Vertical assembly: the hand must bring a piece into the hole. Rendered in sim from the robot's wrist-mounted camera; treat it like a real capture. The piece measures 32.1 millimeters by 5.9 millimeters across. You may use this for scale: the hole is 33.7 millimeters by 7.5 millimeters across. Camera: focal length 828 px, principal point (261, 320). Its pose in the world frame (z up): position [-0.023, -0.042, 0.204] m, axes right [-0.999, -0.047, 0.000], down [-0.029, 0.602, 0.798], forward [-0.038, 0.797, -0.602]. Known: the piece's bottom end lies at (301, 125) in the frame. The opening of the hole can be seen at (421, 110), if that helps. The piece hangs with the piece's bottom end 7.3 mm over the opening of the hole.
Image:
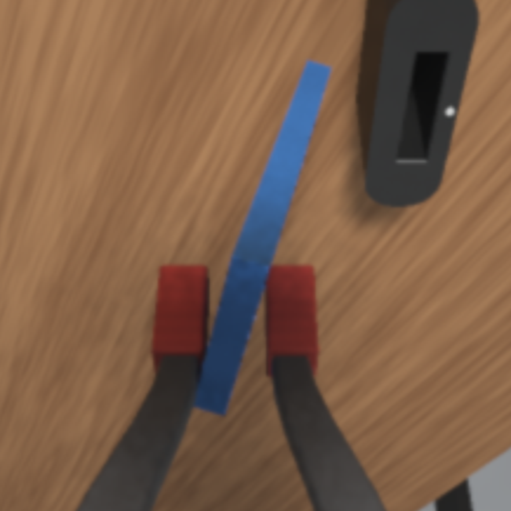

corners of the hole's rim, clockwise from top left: (416, 53), (448, 53), (425, 161), (397, 161)
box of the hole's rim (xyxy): [397, 53, 448, 161]
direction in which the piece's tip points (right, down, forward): [0.17, -0.58, 0.80]
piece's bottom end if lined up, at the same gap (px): (425, 130)
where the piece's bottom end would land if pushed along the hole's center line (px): (300, 106)
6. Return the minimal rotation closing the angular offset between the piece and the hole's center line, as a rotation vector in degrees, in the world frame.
[-16, -11, 0]
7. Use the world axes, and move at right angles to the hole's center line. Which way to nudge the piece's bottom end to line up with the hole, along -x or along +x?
-x
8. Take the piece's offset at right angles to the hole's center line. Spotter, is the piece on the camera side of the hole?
Yes
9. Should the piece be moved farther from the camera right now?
Yes
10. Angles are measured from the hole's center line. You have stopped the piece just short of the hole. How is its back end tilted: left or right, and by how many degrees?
Left, 7°
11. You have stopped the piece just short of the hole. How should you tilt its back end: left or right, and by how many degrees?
Right, 7°
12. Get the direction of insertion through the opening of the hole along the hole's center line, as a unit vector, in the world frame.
[0.00, 0.00, -1.00]
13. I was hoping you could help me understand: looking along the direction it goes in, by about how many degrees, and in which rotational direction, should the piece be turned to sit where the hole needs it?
12° counterclockwise
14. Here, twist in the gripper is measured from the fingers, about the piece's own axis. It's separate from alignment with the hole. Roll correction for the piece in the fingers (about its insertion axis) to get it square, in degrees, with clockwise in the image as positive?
-14°
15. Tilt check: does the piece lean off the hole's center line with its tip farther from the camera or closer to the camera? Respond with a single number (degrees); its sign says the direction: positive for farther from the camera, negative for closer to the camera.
+18
